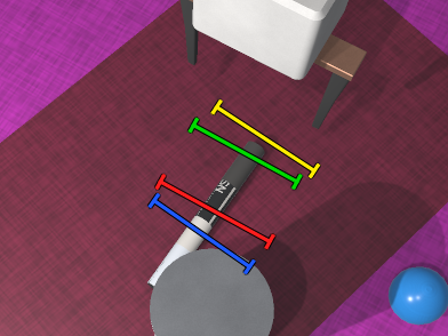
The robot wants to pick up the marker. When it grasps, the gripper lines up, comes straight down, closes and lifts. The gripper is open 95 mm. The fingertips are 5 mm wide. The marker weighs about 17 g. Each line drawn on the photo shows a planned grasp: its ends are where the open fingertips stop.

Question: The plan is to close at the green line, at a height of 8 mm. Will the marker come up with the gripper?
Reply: Yes.
